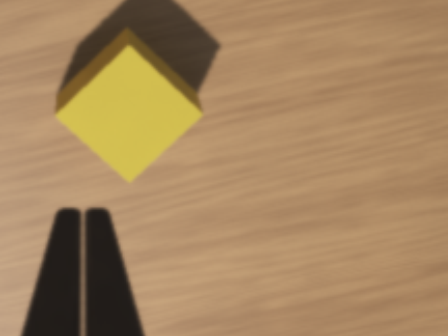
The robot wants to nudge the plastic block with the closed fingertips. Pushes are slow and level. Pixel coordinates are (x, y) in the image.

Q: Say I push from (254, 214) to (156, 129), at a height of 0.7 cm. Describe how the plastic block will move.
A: It slides along with almost no turn.
